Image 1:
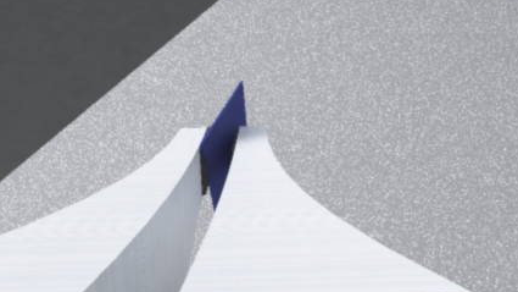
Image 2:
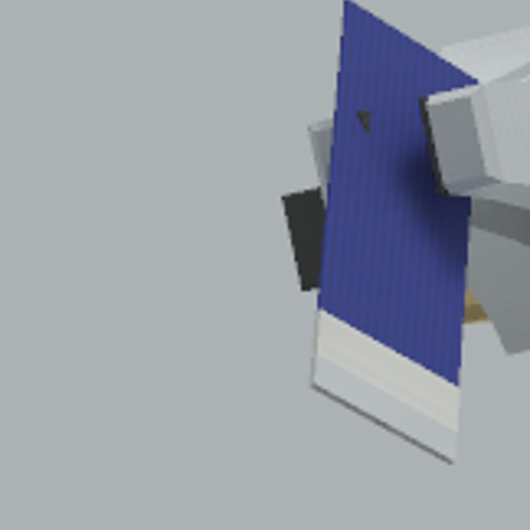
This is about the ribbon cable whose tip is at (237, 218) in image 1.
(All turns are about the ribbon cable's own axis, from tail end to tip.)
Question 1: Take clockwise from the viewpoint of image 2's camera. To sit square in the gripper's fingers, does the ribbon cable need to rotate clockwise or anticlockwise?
Clockwise
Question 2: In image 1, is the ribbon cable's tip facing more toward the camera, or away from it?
Away
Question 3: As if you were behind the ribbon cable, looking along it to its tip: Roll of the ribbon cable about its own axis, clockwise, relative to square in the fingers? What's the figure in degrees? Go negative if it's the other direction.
28
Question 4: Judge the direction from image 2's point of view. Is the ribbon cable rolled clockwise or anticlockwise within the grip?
Anticlockwise
